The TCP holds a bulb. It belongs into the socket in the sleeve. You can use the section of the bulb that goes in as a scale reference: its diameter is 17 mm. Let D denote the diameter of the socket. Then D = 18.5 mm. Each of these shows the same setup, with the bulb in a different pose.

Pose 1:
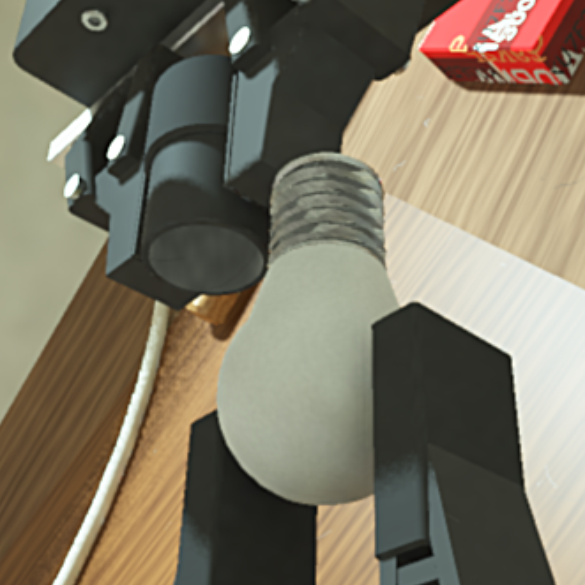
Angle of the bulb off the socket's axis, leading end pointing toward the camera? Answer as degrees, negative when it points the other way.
-0.4

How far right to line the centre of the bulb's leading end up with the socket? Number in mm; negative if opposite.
-18

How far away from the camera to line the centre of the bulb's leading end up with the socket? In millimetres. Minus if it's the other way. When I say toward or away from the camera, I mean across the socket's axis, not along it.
+20
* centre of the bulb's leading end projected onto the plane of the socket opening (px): [328, 187]

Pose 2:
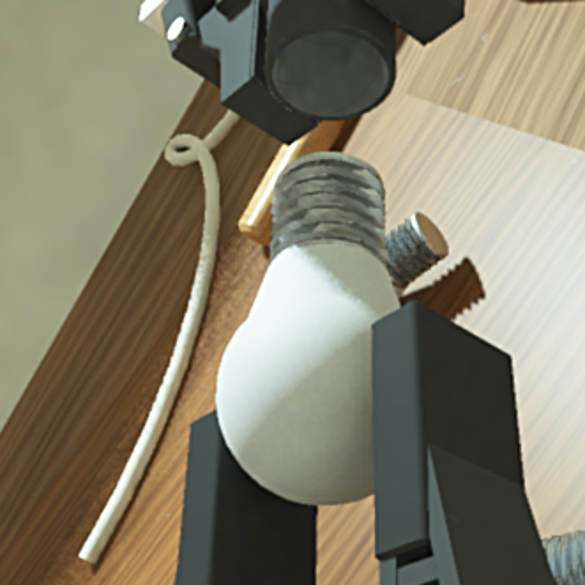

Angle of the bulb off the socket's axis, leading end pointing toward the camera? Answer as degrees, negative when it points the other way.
0.0

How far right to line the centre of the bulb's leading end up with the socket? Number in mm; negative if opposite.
0

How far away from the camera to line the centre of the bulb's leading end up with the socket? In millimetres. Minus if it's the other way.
0
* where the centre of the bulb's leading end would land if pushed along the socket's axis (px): [330, 76]

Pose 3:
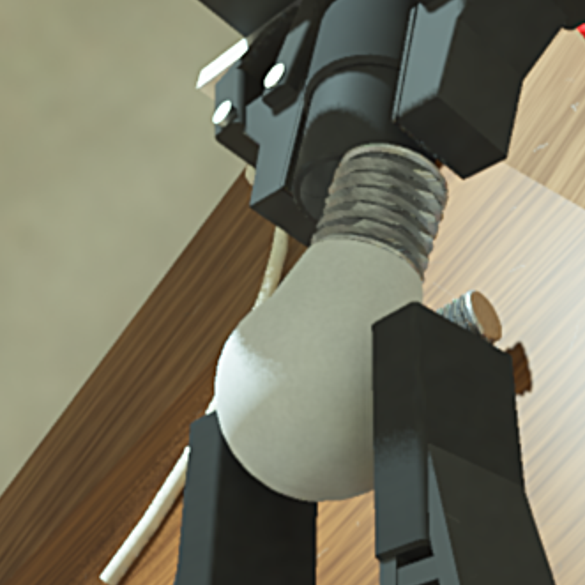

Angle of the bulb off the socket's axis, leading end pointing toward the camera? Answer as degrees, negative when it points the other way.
+5.1

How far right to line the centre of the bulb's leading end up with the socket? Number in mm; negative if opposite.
-4

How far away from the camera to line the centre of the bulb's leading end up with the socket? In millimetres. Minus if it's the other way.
+8
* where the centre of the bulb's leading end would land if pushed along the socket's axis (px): [395, 171]

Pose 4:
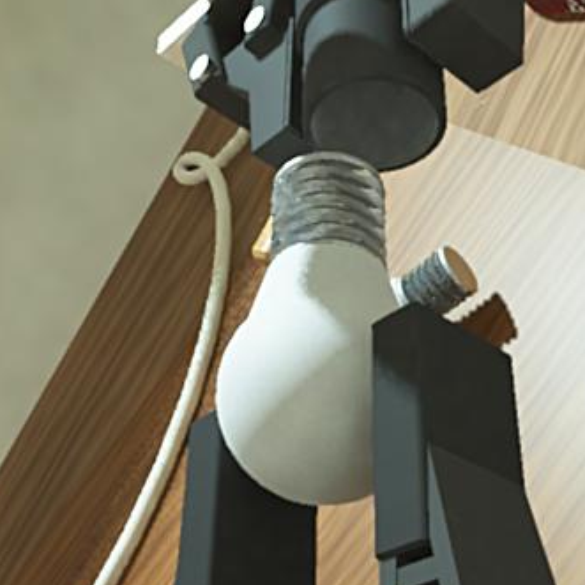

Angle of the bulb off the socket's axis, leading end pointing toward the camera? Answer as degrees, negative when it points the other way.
0.0

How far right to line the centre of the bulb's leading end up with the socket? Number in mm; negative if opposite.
+7

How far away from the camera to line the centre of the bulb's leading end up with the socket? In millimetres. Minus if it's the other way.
-7
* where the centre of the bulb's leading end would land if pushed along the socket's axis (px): [329, 158]

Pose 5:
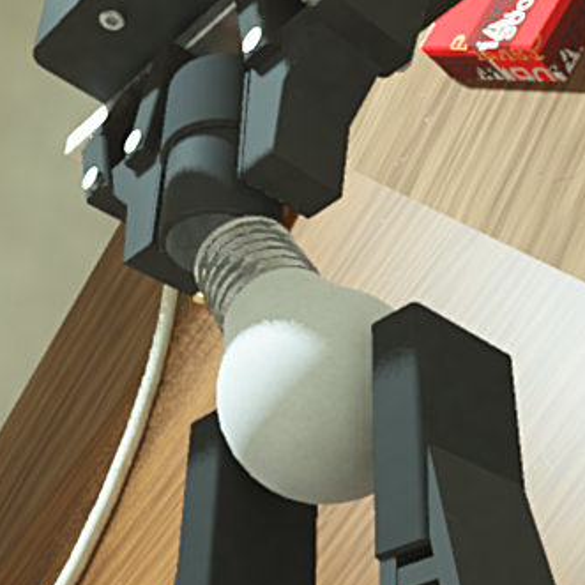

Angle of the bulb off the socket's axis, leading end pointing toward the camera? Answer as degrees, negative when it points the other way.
-24.6

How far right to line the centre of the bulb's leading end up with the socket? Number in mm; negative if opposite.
-4

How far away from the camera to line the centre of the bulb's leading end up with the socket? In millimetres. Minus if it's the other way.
+14
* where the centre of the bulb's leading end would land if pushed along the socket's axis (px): [249, 199]

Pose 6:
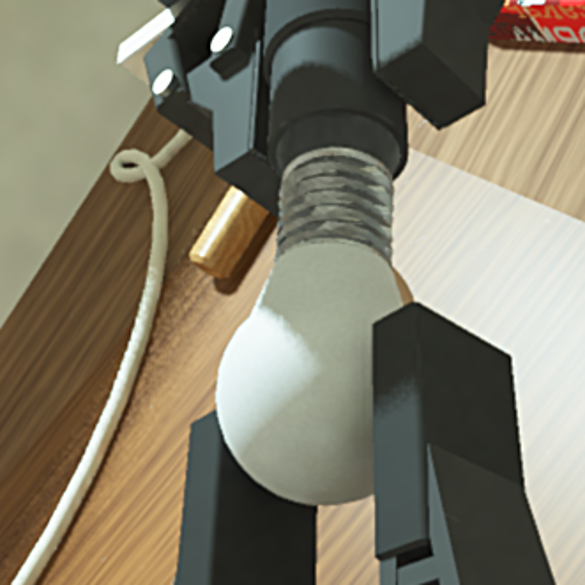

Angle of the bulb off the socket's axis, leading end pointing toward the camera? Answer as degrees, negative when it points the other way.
+2.0

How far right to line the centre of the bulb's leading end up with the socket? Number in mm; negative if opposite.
0

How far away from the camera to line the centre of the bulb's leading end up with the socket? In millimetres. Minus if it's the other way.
0
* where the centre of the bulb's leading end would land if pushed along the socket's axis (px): [338, 156]

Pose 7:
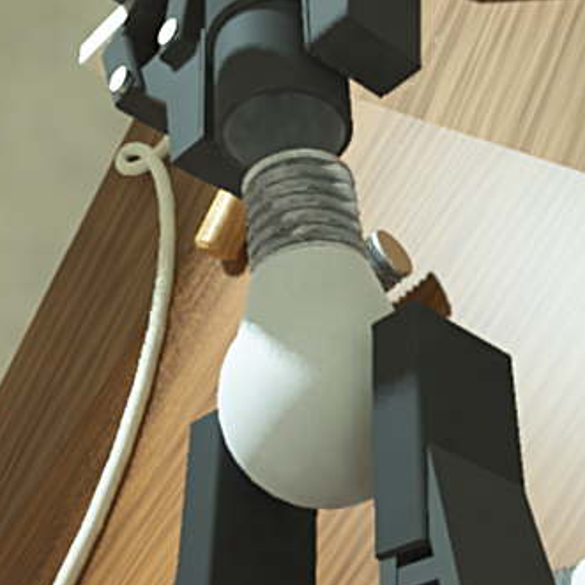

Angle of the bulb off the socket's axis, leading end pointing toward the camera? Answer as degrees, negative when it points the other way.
+1.7

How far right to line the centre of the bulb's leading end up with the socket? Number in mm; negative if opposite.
-2

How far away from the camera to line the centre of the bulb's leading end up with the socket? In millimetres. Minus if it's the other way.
+1
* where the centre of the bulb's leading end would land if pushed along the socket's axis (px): [294, 127]

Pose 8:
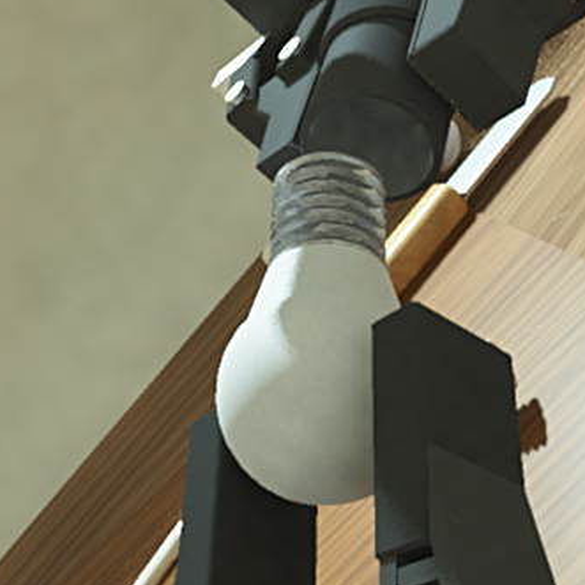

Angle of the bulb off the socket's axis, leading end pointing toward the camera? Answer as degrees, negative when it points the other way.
+5.0

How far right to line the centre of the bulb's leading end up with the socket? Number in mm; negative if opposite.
+4

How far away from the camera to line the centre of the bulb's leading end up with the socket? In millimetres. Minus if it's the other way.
-7
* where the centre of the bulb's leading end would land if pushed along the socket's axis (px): [333, 174]
